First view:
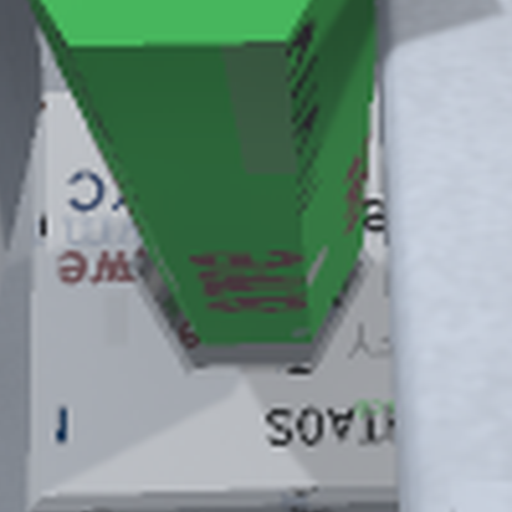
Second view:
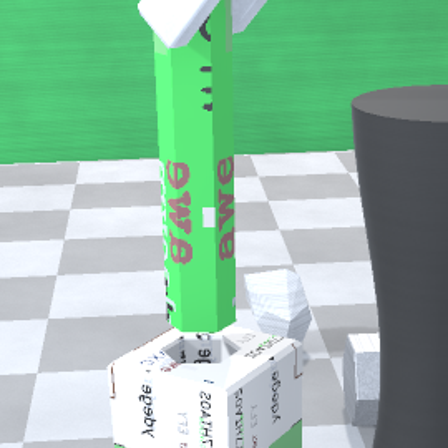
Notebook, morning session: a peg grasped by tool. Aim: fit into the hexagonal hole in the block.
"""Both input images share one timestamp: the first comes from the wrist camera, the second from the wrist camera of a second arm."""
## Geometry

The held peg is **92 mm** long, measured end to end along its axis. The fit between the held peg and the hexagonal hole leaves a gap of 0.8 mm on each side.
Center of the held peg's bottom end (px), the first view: [255, 250]
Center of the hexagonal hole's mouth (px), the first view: [249, 265]
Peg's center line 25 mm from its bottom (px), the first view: [243, 189]
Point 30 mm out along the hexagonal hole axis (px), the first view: [230, 194]
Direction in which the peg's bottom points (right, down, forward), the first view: [-0.01, 0.29, 0.96]
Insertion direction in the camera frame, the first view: [0.00, 0.29, 0.96]
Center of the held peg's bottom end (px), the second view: [201, 321]
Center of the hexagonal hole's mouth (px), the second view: [200, 348]
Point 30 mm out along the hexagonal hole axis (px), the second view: [196, 237]
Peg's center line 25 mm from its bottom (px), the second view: [198, 226]
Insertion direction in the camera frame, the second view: [0.02, 0.87, 0.49]
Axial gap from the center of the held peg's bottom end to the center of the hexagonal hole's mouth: 7.3 mm
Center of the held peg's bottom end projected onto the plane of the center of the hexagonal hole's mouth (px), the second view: [202, 347]
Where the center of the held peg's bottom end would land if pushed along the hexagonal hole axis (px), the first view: [259, 265]
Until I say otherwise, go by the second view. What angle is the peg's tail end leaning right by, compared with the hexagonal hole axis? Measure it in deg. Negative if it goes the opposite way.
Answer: +0.4
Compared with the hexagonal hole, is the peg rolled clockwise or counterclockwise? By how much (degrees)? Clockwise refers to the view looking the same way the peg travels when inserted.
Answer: 0.0°
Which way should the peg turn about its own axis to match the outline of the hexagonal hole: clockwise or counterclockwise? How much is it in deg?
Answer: 0.0°
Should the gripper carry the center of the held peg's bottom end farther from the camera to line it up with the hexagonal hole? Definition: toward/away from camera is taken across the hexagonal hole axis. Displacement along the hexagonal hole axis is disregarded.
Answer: No
